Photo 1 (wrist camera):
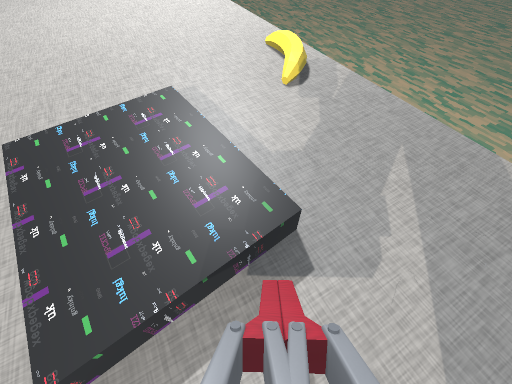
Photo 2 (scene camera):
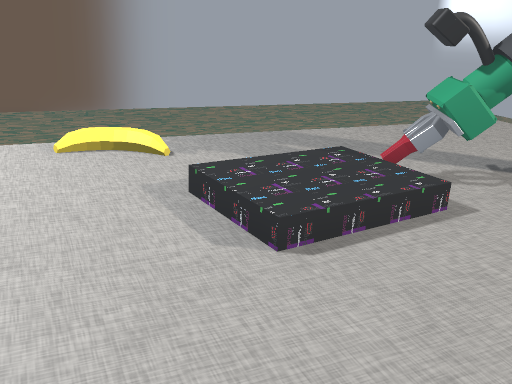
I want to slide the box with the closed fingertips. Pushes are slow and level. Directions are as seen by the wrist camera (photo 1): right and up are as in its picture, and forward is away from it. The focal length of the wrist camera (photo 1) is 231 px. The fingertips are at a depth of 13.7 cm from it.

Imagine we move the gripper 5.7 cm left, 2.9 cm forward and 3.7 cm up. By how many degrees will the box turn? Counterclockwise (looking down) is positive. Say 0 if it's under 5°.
0
